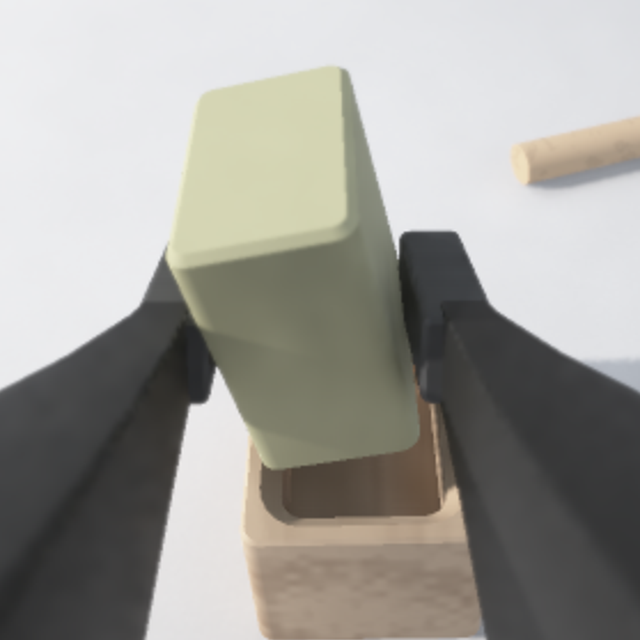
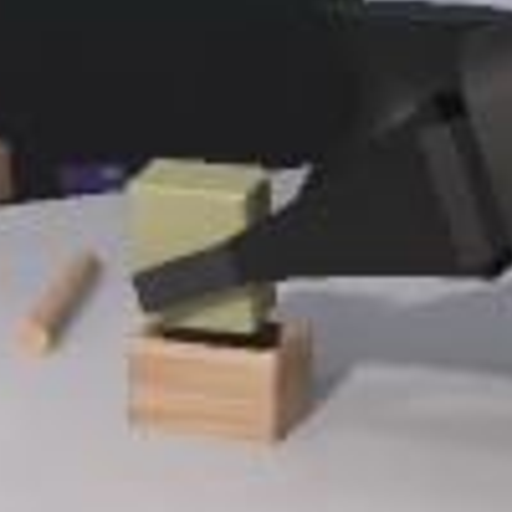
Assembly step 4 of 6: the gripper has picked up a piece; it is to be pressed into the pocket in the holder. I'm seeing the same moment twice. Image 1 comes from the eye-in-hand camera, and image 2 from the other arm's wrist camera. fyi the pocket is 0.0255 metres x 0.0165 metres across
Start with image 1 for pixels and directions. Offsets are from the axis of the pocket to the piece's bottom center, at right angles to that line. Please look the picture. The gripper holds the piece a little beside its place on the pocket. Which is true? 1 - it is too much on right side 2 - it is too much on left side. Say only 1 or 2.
2

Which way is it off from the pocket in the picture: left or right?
Left

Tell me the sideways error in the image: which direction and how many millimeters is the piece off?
Left, 2.1 mm

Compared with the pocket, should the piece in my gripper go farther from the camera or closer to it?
It should go closer to the camera.

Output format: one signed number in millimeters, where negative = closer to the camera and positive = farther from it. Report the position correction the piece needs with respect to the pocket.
-1.6

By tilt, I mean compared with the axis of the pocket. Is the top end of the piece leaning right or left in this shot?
Left.

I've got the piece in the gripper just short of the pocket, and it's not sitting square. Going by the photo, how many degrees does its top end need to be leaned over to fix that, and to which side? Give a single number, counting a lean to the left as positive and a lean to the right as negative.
-10°
